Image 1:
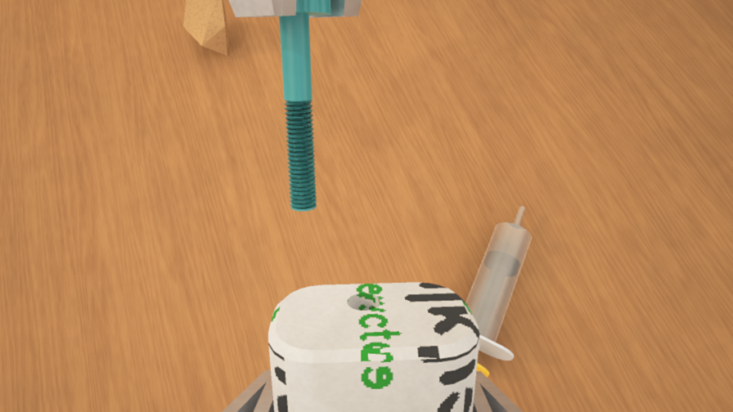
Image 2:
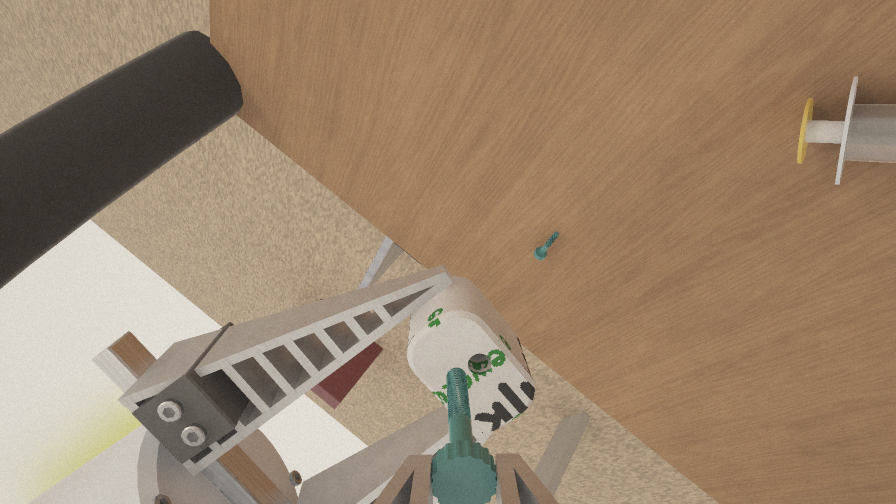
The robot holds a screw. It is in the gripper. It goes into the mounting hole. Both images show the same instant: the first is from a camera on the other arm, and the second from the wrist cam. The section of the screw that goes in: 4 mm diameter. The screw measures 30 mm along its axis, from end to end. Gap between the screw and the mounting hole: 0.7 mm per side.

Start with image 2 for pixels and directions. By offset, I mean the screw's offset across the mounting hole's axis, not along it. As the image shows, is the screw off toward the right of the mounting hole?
No

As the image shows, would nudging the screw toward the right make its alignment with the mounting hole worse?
No

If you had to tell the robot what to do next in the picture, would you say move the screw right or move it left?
I'd say move it right.

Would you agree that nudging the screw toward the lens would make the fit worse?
Yes
